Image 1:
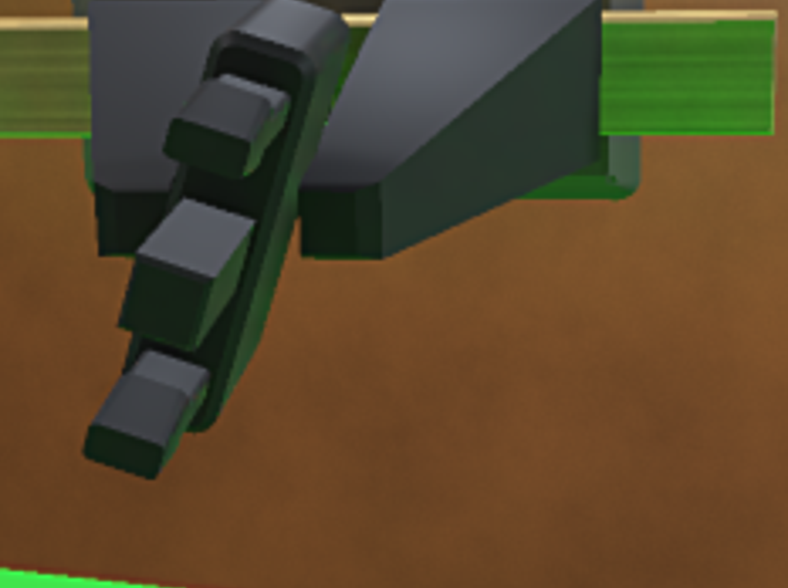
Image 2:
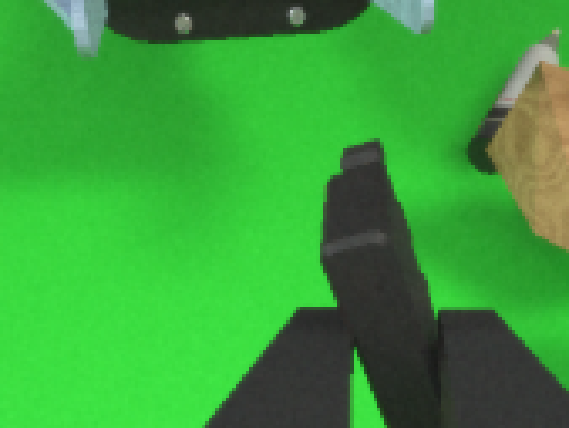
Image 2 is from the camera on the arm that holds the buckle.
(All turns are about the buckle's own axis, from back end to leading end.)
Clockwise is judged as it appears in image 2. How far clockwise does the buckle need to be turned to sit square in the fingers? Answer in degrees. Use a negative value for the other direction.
18.3
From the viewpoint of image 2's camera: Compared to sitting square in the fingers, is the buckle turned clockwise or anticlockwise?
anticlockwise
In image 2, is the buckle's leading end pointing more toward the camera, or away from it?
away
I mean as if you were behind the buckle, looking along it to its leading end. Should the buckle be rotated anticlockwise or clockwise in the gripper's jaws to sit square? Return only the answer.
clockwise
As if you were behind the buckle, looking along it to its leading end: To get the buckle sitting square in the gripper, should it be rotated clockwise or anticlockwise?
clockwise
